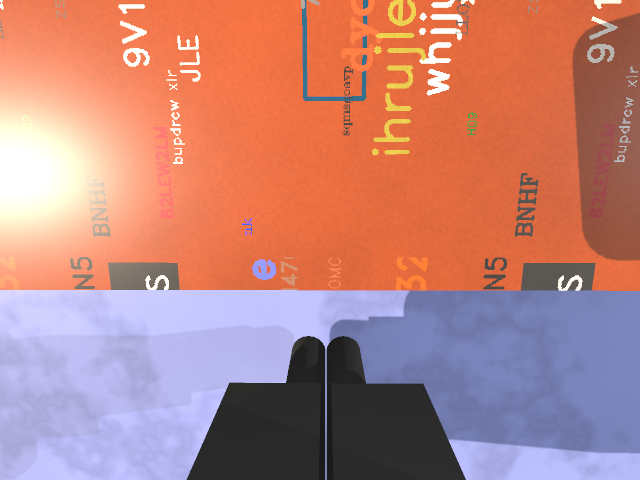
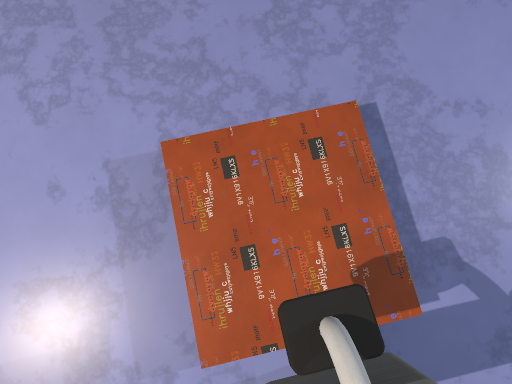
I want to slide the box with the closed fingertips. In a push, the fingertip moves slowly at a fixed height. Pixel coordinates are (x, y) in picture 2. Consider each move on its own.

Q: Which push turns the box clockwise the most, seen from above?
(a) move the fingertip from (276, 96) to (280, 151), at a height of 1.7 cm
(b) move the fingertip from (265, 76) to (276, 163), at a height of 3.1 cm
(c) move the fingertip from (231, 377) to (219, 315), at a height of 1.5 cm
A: (c)

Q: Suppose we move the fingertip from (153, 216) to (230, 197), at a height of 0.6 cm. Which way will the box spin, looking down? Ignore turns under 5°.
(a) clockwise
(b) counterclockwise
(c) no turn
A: a

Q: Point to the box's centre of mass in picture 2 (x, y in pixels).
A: (283, 225)

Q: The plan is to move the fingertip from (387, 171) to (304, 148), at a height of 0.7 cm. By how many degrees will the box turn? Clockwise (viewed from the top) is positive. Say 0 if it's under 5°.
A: -27

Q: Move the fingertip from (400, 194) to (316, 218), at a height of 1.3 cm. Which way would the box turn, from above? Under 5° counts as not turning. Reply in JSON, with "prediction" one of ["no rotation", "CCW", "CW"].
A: {"prediction": "no rotation"}

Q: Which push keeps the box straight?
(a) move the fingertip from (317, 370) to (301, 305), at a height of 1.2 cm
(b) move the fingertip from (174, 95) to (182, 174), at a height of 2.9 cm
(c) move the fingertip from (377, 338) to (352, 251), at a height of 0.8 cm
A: (a)

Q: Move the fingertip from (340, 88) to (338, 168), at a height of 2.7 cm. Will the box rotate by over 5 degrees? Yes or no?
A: Yes

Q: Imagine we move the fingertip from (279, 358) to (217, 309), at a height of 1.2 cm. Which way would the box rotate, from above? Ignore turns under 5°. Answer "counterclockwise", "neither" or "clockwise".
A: clockwise

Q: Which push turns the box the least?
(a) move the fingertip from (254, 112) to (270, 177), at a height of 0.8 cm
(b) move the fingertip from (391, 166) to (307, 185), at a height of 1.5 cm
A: (a)
